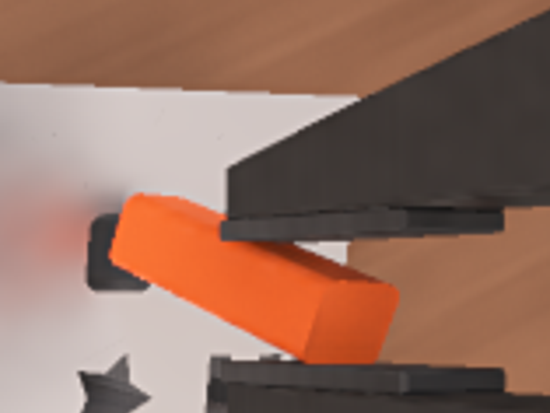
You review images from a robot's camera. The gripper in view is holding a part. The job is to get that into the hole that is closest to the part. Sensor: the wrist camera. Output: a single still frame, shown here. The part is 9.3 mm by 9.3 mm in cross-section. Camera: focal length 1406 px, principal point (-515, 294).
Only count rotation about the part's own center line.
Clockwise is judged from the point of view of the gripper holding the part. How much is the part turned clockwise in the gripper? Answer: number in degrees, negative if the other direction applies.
4.3
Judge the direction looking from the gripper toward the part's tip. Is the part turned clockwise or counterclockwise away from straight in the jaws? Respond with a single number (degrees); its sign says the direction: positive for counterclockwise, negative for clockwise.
-4.3
